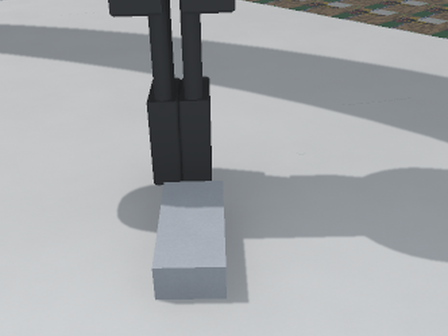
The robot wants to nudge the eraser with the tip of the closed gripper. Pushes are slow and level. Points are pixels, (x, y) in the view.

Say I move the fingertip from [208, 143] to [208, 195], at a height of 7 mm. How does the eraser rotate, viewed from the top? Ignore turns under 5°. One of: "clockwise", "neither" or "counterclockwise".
neither
